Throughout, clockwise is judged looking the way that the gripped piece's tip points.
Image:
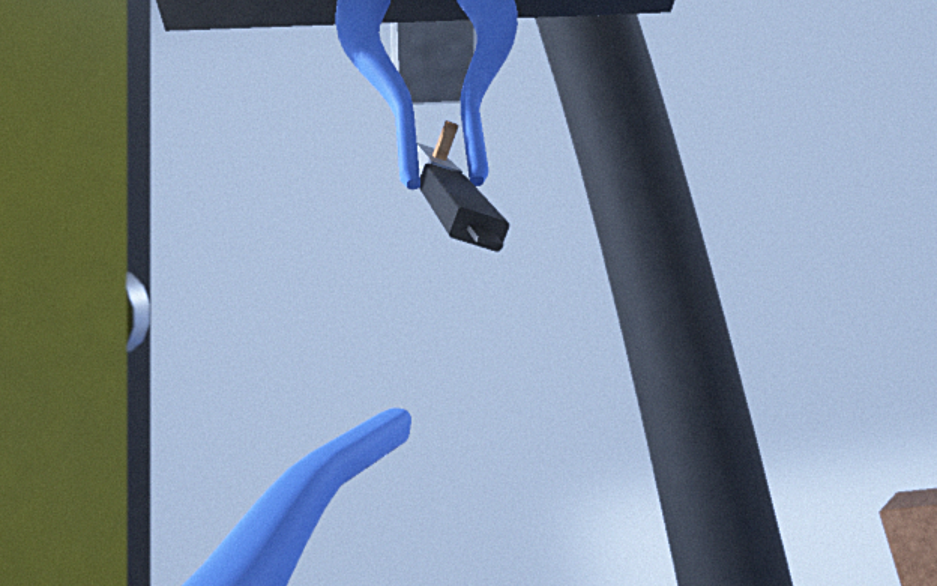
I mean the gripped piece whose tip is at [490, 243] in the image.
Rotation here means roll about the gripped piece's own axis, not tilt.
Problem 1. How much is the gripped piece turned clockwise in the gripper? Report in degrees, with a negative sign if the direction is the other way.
-22
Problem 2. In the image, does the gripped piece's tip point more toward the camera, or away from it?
toward
